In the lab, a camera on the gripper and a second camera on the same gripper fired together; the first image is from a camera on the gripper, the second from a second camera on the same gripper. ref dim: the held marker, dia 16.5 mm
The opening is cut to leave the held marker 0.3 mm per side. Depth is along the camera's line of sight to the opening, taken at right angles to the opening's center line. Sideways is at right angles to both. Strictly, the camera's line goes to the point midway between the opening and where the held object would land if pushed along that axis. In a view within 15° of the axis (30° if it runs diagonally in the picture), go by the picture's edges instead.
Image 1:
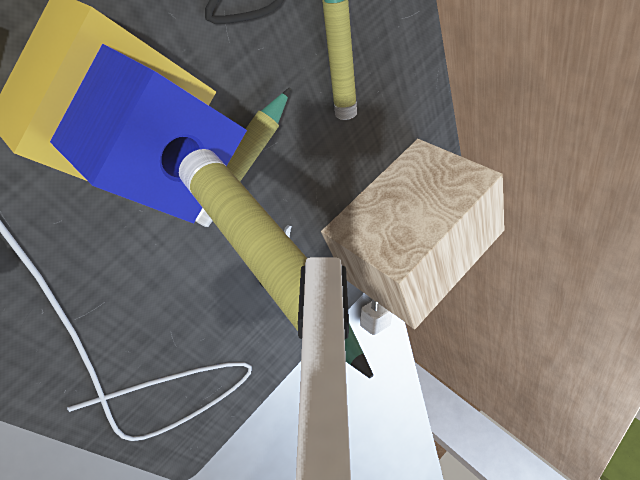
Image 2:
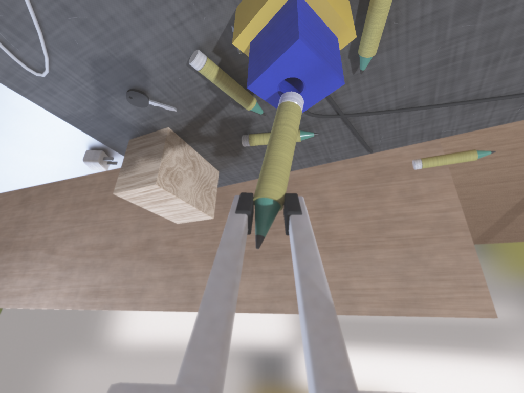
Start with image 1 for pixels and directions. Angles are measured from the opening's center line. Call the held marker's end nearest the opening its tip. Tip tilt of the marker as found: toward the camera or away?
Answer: As found, the tip is tilted 5° toward the camera.
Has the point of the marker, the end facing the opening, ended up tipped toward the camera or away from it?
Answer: Toward the camera
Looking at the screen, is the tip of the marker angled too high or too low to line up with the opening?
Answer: Too high
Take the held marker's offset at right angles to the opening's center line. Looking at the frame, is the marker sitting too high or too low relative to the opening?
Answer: Too high
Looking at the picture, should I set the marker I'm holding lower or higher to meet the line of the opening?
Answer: lower
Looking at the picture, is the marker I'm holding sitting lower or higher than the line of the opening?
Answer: higher
